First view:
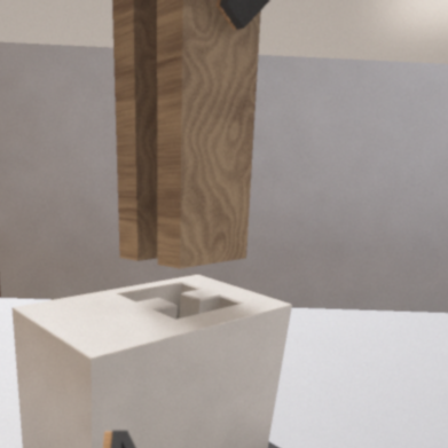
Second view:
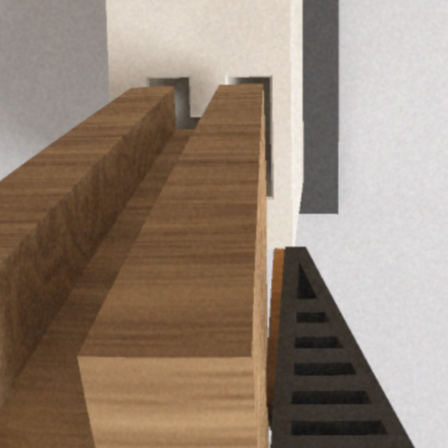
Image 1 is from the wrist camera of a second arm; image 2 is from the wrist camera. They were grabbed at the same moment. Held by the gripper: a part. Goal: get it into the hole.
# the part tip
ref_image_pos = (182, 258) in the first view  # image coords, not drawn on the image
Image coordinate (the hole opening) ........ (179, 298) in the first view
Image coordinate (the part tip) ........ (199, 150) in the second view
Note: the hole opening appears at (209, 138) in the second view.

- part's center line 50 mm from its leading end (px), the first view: (184, 124)
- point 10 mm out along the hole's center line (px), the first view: (181, 275)
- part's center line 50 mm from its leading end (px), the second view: (175, 205)
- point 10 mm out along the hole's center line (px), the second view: (203, 145)
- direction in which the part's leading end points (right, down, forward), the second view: [-0.06, -0.21, 0.98]
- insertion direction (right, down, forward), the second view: [0.02, -0.21, 0.98]
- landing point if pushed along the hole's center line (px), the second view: (210, 138)
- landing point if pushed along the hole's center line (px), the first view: (179, 298)
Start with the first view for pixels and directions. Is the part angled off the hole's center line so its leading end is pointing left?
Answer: no
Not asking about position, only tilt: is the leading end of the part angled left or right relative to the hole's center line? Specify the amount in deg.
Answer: right, 3 deg
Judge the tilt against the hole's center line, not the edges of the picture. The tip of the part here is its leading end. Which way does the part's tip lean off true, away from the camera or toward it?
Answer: Toward
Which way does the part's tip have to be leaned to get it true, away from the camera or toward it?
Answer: Away
